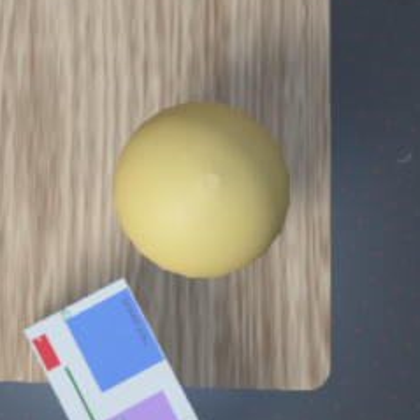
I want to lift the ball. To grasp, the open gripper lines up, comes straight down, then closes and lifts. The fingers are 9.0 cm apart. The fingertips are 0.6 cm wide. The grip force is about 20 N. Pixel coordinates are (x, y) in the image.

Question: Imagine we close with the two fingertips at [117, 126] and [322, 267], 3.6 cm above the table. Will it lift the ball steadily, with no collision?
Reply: Yes.
